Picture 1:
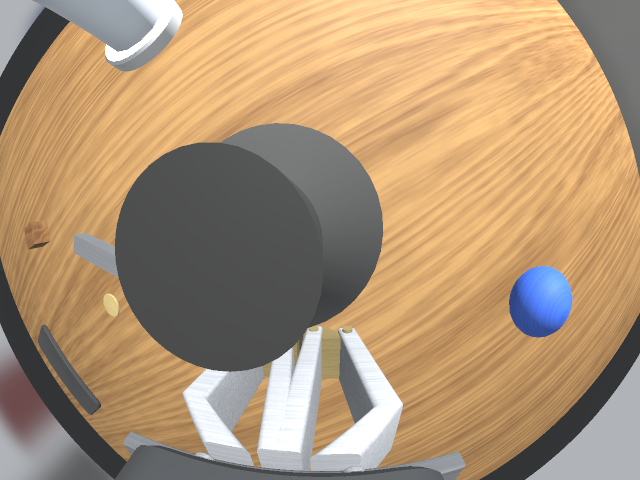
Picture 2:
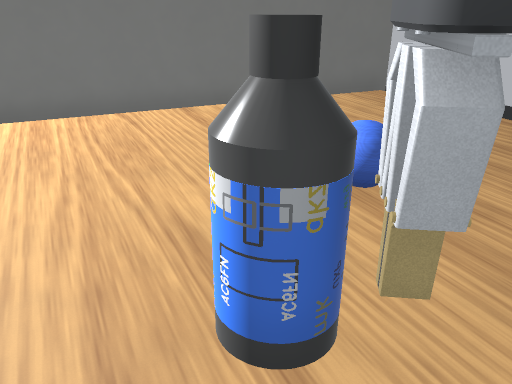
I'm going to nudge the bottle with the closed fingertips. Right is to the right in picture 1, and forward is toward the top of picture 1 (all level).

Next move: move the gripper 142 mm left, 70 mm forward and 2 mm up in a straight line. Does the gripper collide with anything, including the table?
Yes
